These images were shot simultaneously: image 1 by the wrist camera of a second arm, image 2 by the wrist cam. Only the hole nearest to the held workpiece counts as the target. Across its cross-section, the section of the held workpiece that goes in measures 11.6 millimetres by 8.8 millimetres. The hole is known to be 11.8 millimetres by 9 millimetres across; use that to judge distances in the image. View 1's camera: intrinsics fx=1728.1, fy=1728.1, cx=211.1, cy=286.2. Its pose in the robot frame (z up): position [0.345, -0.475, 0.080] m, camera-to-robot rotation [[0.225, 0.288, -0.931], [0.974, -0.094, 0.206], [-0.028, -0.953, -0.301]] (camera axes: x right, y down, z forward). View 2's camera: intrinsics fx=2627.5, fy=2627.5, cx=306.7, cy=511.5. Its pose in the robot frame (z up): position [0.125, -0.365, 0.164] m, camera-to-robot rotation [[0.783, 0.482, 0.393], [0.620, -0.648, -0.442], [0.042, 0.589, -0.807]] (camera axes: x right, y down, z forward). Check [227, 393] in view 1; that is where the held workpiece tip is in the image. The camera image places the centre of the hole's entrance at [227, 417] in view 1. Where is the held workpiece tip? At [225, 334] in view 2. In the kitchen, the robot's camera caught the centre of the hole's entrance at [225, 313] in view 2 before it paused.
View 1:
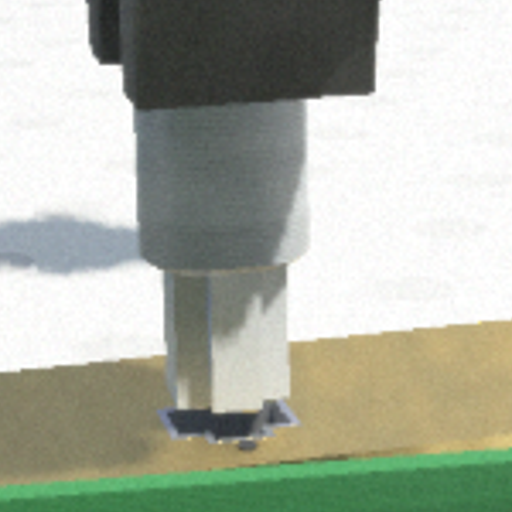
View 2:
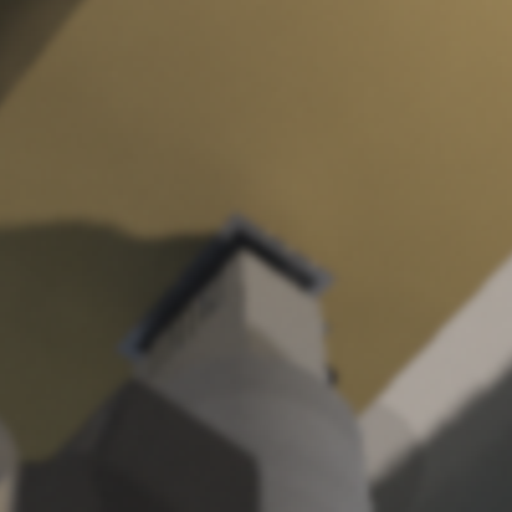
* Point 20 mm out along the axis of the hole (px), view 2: [230, 486]
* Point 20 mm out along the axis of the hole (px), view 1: [222, 231]
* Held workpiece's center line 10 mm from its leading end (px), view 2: [229, 418]
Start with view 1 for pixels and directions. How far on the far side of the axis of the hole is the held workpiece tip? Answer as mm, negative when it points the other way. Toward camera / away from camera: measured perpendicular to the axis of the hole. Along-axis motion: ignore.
0.0
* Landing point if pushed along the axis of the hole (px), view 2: [225, 313]
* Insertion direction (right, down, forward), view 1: [0.03, 0.95, 0.30]
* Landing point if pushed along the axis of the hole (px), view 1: [227, 417]
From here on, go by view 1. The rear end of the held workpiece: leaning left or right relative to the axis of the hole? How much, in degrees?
0 deg
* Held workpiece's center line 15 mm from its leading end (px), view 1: [224, 254]
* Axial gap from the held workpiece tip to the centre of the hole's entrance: 2.6 mm
